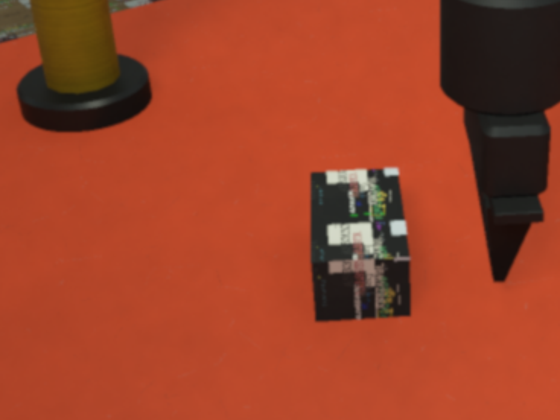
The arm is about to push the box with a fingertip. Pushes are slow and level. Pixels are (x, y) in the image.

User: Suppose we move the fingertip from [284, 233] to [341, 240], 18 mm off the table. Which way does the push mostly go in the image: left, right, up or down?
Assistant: right

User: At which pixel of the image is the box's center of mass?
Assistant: [358, 241]

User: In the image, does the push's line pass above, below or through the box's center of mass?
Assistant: Through it

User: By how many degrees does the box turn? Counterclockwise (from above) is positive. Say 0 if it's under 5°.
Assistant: 0
